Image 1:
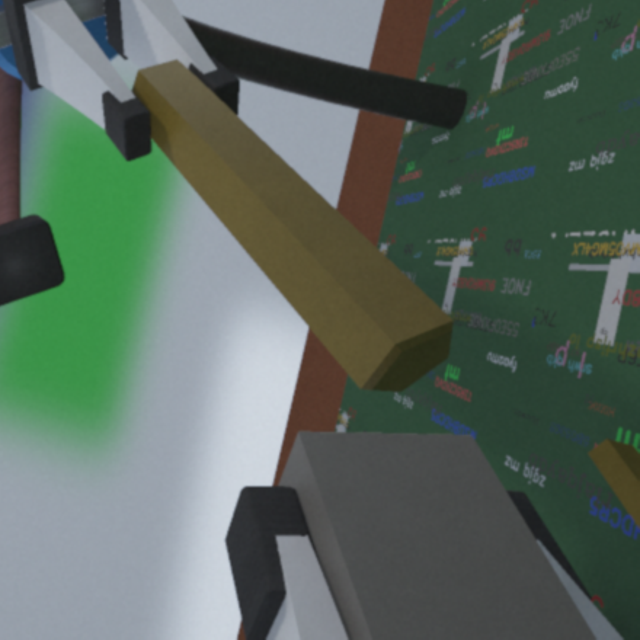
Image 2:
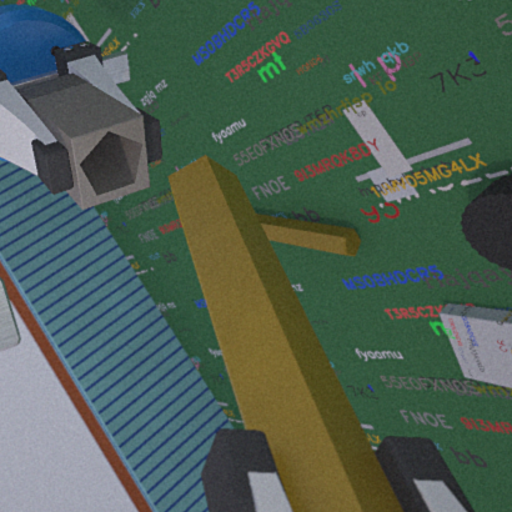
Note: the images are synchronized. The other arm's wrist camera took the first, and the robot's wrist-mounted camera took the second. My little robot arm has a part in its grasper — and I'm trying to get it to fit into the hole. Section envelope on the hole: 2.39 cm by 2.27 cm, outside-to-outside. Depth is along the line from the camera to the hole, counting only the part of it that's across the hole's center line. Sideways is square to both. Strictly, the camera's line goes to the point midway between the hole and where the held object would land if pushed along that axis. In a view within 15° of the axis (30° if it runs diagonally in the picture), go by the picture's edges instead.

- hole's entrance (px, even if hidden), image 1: (358, 485)
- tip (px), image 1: (415, 365)
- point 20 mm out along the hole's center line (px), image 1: (318, 388)
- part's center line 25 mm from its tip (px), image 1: (330, 275)
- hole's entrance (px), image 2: (112, 164)
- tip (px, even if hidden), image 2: (199, 182)
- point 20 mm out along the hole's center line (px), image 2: (140, 187)
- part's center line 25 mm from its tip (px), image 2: (219, 232)
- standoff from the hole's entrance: 23.3 mm
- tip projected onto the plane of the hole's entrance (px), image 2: (162, 156)
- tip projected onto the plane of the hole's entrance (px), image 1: (479, 474)
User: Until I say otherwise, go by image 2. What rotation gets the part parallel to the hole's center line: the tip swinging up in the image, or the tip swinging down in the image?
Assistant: down
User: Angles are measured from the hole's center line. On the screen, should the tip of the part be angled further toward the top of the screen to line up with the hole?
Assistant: No
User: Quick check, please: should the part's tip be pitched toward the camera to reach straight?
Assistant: Yes
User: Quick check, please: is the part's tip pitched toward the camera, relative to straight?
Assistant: No
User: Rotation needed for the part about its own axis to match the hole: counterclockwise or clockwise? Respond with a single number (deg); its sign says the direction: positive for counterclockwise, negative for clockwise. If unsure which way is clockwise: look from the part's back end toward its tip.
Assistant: 7.7
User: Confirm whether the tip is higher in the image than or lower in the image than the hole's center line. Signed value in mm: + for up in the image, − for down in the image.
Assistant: 12.5
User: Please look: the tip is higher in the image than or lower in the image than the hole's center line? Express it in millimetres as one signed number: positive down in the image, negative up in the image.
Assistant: -12.5
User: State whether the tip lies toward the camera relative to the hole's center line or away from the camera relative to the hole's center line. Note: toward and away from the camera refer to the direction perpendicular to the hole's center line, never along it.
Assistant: away
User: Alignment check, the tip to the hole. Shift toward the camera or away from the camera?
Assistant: toward
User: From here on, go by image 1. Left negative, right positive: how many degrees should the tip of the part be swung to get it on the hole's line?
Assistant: -14.2°
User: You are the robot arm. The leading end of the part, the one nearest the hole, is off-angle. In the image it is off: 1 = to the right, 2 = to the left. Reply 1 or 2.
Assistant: 1
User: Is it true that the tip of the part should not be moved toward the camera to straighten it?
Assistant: No
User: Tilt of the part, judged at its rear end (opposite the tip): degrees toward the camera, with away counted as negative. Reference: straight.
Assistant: 16.6°
